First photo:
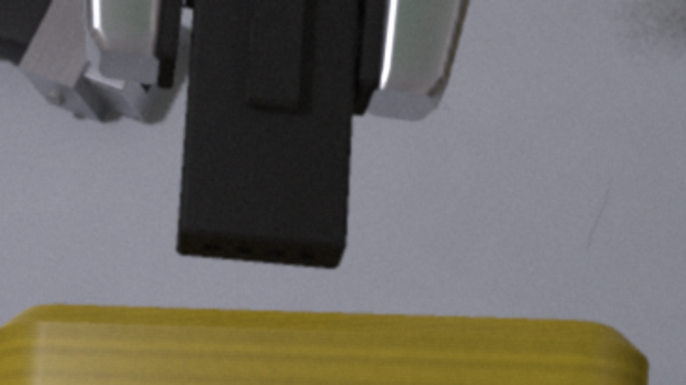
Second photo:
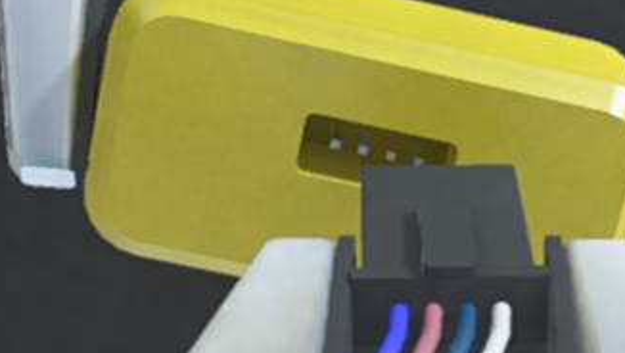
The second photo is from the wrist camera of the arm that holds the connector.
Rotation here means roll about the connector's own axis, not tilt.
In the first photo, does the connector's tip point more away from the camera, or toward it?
Toward

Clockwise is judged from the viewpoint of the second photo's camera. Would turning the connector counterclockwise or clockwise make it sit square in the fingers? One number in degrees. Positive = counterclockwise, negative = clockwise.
0
